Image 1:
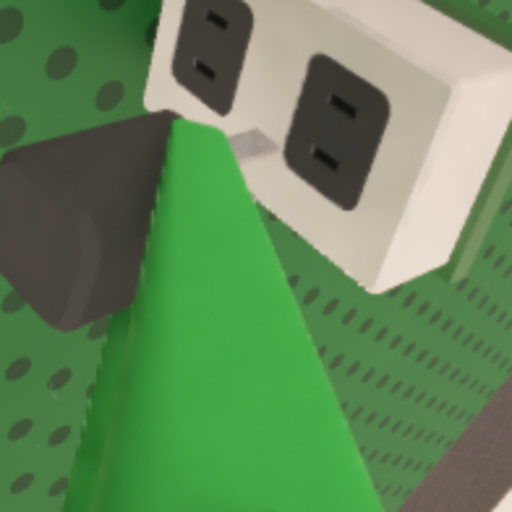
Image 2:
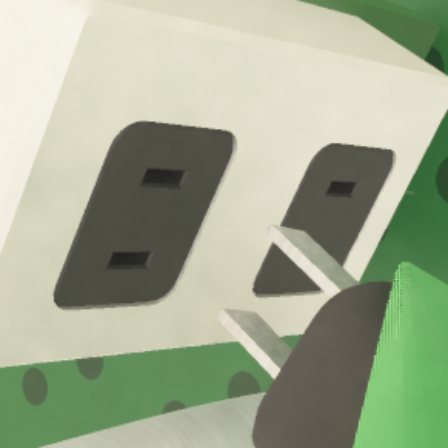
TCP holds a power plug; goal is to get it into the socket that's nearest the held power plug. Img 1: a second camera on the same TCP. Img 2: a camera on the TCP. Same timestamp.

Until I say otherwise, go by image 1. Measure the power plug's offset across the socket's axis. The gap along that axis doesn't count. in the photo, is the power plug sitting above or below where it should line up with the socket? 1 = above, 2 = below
2
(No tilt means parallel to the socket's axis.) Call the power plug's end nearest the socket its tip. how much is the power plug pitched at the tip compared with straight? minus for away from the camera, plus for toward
-5°
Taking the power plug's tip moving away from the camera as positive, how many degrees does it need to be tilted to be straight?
-5°
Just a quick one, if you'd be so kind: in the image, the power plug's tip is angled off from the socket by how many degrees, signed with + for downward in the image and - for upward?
-2°
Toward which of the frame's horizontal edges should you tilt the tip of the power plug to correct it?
Toward the bottom edge
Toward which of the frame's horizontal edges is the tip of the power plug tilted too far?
Toward the top edge
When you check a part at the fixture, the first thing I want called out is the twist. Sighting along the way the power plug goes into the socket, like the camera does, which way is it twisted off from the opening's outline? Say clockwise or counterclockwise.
clockwise
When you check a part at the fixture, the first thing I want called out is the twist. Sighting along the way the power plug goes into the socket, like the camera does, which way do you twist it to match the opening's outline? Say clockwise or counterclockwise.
counterclockwise
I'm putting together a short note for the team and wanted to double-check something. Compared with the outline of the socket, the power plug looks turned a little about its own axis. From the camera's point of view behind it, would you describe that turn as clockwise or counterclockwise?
Clockwise
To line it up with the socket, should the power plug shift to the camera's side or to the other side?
the camera's side
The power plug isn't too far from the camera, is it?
Yes, it is.
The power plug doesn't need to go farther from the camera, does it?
No, it doesn't.
